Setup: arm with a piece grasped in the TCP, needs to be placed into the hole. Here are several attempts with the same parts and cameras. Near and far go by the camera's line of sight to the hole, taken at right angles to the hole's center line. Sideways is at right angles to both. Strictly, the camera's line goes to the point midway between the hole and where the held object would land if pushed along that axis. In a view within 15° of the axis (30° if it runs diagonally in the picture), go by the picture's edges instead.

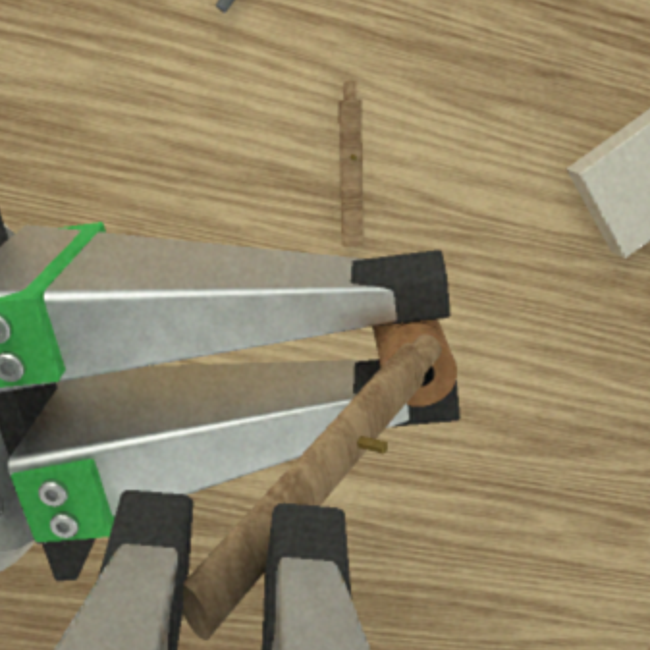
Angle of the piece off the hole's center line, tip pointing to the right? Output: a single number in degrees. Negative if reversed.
+35

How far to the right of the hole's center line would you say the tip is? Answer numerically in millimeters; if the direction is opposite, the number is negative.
+3.0

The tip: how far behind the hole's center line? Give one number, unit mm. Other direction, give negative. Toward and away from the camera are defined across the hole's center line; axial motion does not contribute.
-5.8
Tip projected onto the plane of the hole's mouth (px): (427, 342)

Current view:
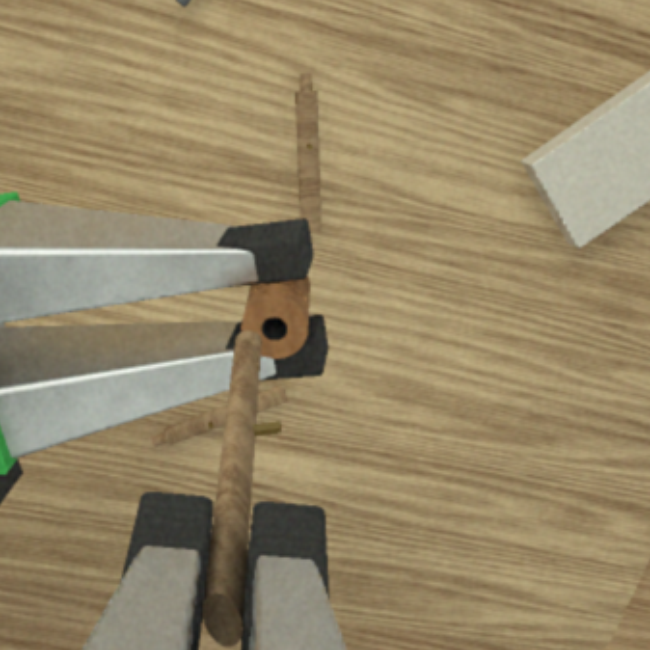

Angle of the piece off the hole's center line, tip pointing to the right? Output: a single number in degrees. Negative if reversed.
-3

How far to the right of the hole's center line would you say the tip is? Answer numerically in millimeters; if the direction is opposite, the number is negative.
-4.6

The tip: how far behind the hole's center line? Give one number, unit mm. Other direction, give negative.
-1.1
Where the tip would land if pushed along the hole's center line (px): (253, 320)

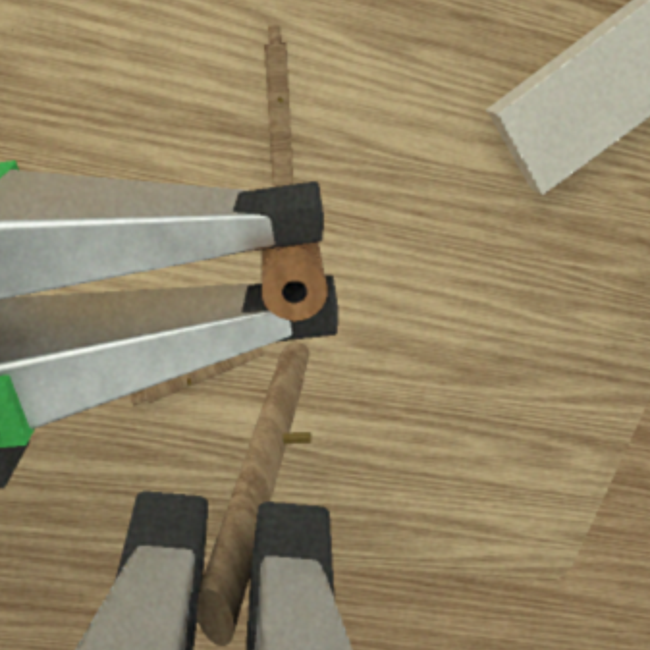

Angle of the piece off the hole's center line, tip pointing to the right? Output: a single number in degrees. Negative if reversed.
+11

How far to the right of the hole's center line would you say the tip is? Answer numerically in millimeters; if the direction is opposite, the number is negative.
-0.7

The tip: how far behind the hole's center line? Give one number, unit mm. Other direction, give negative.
+4.6
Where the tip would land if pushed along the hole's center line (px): (293, 311)

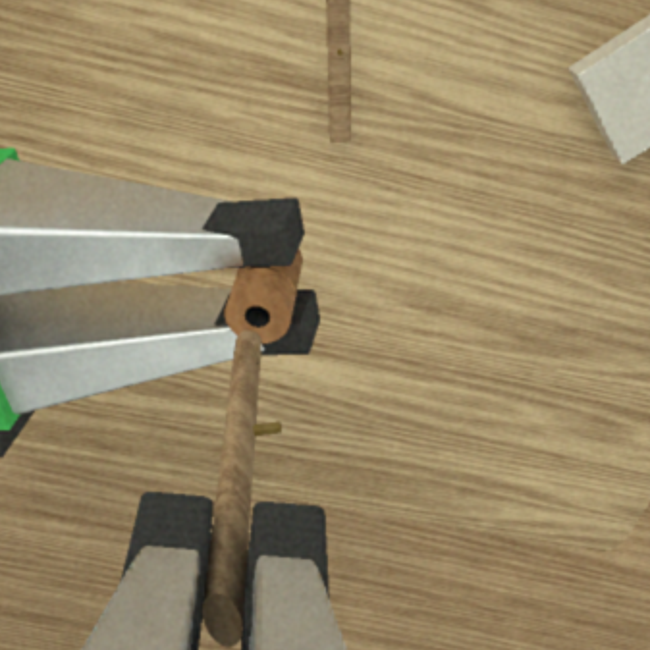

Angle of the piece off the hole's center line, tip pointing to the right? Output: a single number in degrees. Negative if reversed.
-5

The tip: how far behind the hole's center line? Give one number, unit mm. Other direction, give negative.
-1.9
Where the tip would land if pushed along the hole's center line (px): (257, 308)

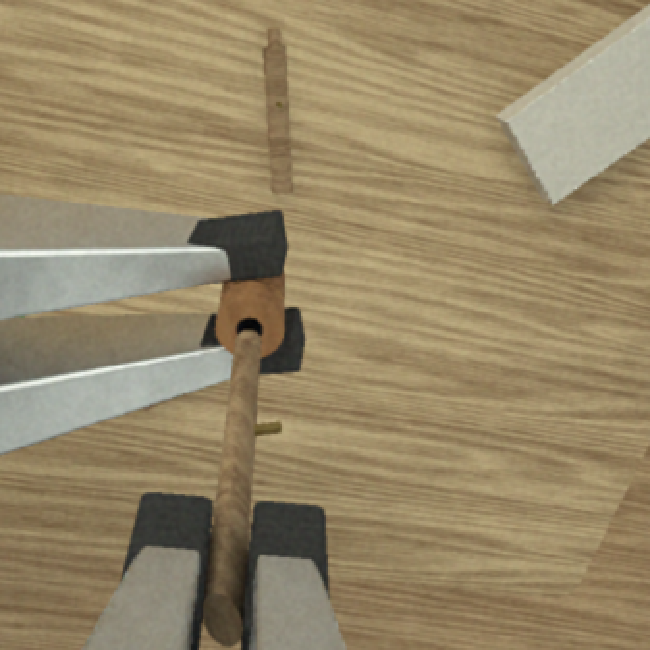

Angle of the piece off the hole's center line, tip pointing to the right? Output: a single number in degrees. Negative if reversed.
0

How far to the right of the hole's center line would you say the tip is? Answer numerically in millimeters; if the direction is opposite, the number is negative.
0.0

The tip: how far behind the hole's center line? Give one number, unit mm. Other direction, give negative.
0.0
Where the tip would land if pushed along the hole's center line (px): (249, 329)

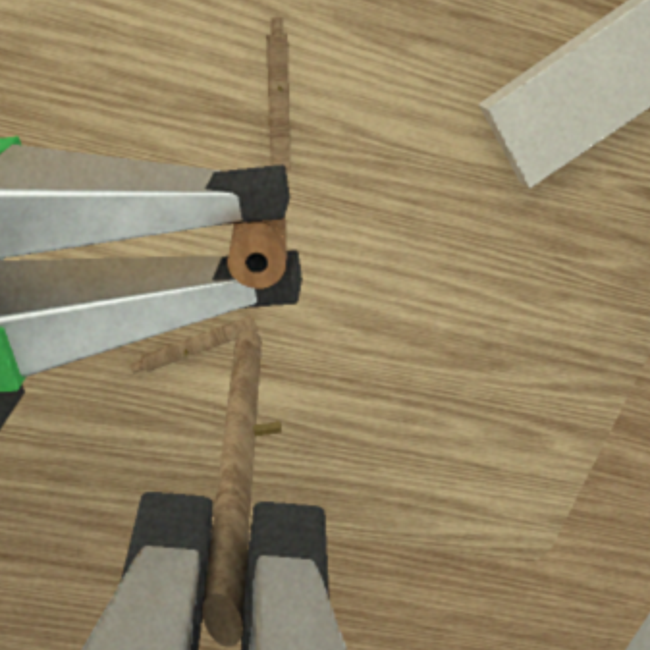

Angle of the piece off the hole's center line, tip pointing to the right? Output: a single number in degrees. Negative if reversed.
0

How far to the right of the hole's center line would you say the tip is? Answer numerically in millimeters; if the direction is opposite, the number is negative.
-0.2

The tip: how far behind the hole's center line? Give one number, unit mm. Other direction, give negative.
-1.3
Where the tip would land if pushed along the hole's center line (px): (256, 257)

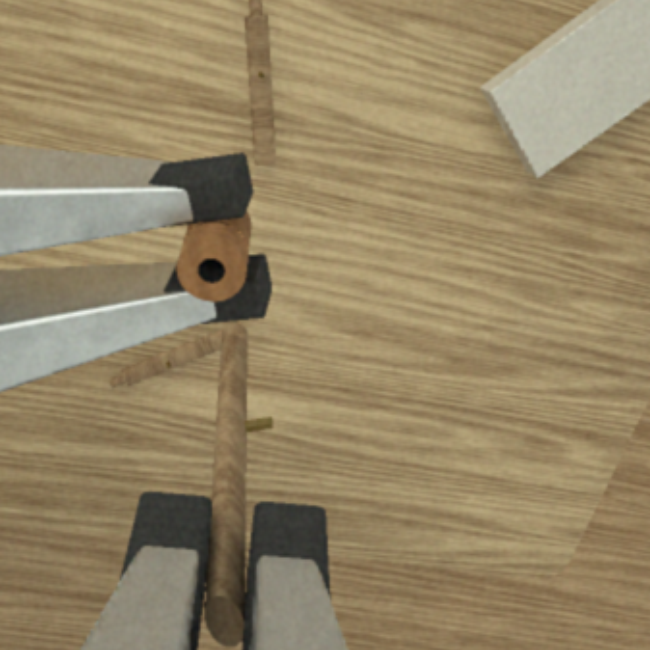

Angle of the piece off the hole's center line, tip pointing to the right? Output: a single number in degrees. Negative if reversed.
-3

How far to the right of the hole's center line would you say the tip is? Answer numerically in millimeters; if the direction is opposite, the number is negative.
+6.4

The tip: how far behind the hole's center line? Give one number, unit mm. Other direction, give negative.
+8.4
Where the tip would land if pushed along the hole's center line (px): (237, 313)

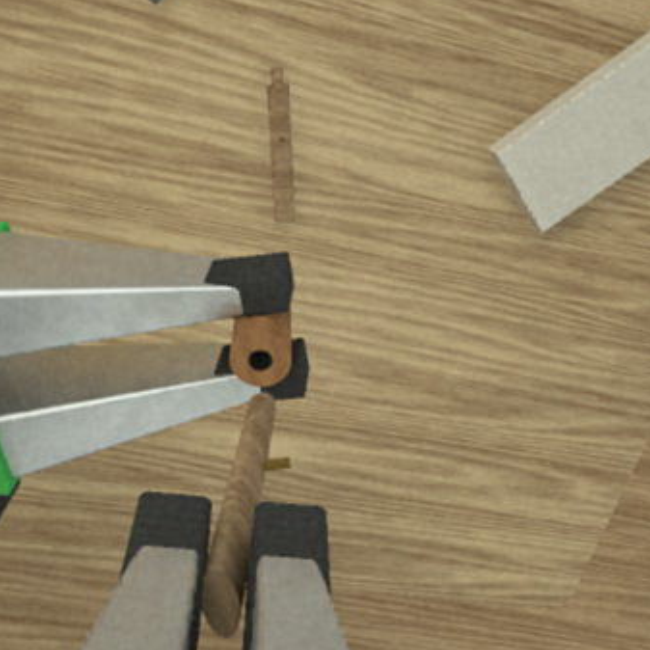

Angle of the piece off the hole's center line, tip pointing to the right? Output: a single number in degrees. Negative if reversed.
+3

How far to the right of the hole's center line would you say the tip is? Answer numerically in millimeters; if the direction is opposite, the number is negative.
+1.2

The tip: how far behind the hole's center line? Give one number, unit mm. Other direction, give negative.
-1.4
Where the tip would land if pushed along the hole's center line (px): (266, 355)
